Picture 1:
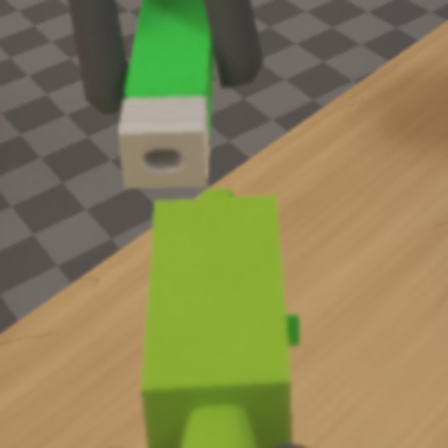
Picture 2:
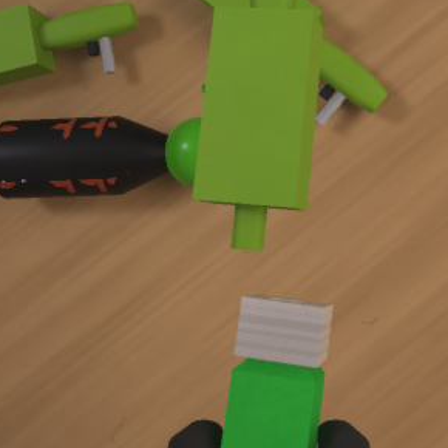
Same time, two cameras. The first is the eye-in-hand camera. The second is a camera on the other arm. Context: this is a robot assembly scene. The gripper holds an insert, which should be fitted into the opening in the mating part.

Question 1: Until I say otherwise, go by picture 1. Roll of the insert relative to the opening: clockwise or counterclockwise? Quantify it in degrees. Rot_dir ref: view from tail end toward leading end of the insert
0°
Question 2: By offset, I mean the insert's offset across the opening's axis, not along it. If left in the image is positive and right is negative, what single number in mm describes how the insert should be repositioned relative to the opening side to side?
+6 mm
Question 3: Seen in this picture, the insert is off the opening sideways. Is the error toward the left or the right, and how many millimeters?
Toward the right, 6 mm
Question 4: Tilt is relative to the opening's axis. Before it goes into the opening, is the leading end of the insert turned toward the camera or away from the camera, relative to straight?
away
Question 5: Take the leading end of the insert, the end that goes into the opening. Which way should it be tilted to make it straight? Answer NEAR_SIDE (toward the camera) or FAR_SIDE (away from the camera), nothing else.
NEAR_SIDE
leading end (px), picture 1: (217, 196)
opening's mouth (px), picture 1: (163, 160)
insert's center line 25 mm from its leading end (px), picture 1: (218, 394)
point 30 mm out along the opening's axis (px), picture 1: (136, 395)
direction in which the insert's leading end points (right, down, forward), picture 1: [-0.05, -0.44, 0.89]
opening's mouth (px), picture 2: (289, 300)
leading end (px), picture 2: (246, 250)
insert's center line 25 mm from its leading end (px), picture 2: (268, 39)
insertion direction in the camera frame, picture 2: [-0.12, 0.97, -0.19]
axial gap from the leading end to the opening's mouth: 5 mm
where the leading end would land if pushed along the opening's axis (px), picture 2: (240, 293)
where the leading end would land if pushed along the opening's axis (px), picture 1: (218, 166)
